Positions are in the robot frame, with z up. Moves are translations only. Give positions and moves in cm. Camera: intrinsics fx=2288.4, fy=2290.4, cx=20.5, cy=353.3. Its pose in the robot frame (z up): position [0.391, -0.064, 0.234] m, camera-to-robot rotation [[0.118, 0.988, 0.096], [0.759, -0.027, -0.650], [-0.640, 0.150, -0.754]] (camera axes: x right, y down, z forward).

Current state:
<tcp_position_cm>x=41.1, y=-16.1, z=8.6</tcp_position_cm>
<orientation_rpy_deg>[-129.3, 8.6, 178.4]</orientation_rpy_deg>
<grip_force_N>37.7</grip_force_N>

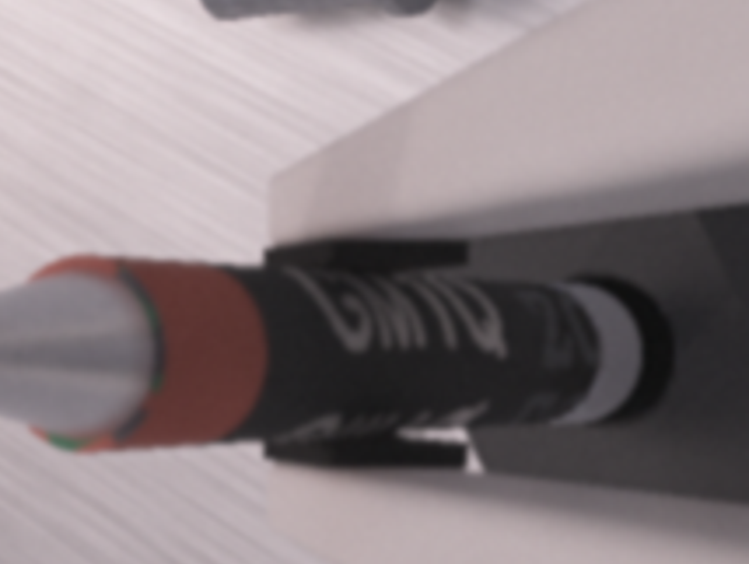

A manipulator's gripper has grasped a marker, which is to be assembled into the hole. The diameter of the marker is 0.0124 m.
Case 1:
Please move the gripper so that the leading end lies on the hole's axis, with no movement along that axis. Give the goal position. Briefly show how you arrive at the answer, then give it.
Now at x=41.1, y=-16.1, z=8.6
Move by x=0.0, y=0.1, z=0.0
x: 41.1 + 0.0 = 41.1
y: -16.1 + 0.1 = -16.0
z: 8.6 + 0.0 = 8.6
Final answer: x=41.1, y=-16.0, z=8.6
